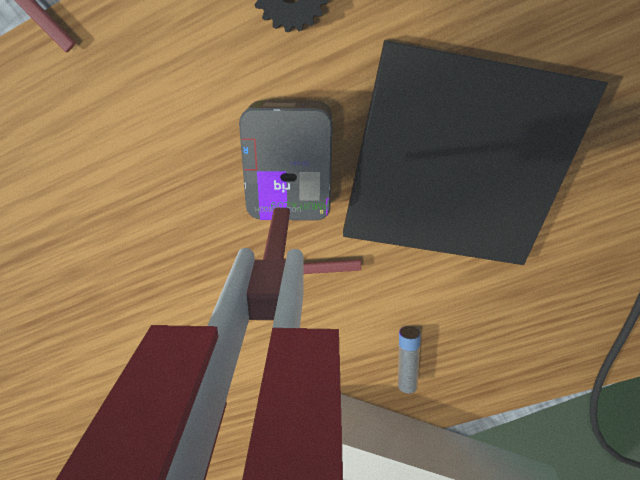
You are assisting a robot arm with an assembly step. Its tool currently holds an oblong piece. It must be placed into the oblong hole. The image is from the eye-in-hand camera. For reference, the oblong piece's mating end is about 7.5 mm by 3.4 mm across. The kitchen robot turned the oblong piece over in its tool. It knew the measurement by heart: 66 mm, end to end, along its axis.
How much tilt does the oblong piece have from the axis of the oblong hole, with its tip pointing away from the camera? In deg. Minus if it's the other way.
-3
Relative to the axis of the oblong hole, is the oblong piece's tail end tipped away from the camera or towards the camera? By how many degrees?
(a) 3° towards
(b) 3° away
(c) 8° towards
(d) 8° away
b
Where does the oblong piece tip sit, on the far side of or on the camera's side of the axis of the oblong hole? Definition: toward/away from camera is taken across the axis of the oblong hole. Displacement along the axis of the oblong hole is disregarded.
Far side
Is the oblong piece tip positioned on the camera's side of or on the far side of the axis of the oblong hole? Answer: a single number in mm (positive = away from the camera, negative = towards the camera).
2.8
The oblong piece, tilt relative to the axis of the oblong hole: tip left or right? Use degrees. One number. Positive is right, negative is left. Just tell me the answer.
-2
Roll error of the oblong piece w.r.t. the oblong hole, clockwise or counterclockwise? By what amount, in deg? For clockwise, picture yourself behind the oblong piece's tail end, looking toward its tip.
0°
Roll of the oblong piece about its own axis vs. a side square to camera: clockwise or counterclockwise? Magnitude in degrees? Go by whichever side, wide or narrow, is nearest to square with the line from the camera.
Counterclockwise, 11°
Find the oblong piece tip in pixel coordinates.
[281, 210]
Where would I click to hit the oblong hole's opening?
[288, 177]
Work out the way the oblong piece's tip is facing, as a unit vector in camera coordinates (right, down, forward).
[0.00, -0.51, 0.86]
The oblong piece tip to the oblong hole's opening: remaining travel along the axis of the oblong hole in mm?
36.0 mm
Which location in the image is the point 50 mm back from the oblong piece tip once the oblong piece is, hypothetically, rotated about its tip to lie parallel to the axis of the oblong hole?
[267, 270]
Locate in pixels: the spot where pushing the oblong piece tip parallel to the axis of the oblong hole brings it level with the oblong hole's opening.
[288, 182]
